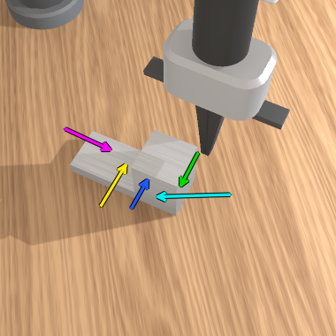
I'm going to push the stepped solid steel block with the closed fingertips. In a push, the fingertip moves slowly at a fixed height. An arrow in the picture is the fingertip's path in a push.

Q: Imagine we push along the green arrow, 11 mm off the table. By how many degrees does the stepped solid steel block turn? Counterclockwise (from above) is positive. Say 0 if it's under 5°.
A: -20

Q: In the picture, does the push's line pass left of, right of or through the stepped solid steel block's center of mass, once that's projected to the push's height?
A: Right of it

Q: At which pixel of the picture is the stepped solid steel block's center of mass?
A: (150, 171)

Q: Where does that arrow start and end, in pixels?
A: From (197, 153) to (181, 185)
